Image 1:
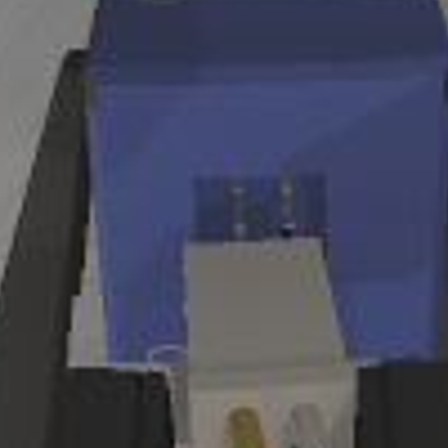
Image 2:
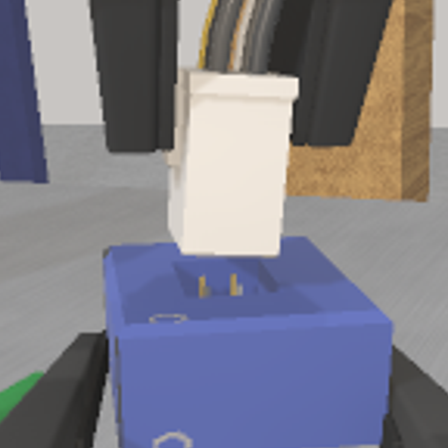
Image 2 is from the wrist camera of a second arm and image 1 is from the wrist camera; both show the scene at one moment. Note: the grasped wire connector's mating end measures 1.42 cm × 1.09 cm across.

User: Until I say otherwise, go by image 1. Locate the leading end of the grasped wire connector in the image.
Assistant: (252, 302)
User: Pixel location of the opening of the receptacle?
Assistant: (264, 243)
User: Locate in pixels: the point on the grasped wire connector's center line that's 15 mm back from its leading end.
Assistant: (268, 420)
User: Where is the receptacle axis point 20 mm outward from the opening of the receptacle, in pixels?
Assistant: (267, 399)
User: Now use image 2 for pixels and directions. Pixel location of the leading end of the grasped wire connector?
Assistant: (219, 242)
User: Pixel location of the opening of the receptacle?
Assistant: (224, 276)
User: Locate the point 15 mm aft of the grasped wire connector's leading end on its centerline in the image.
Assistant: (228, 112)
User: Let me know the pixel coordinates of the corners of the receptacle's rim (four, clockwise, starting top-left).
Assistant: (171, 261), (257, 257), (284, 292), (186, 297)
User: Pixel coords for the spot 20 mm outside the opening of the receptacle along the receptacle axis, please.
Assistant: (224, 110)
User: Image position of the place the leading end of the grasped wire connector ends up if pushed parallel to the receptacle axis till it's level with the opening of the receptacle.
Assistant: (219, 283)
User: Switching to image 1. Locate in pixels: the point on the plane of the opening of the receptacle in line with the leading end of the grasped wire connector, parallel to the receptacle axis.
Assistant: (252, 266)
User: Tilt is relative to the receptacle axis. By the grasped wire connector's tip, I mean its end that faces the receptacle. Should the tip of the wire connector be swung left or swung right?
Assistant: It should be swung right.
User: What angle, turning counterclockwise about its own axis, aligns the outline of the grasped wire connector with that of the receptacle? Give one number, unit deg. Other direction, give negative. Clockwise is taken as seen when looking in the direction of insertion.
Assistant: 0
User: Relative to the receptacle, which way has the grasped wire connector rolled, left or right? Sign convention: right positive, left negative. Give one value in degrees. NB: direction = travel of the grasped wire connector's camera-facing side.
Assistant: 0
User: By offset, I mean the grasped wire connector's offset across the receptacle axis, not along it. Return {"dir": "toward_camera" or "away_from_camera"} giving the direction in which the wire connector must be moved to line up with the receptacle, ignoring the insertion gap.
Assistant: {"dir": "toward_camera"}
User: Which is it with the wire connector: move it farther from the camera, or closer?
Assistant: Move it closer to the camera, 3 mm.
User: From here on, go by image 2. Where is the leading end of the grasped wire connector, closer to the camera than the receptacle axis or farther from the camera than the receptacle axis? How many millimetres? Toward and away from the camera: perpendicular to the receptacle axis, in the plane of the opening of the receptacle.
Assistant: Closer, 3 mm
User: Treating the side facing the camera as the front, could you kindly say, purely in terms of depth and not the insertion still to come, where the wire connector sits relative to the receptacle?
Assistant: In front of it
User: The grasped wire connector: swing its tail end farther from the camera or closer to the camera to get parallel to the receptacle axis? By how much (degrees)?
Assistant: Closer, 2°
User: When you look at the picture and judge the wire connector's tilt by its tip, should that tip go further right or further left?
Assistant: The tip should go further right.
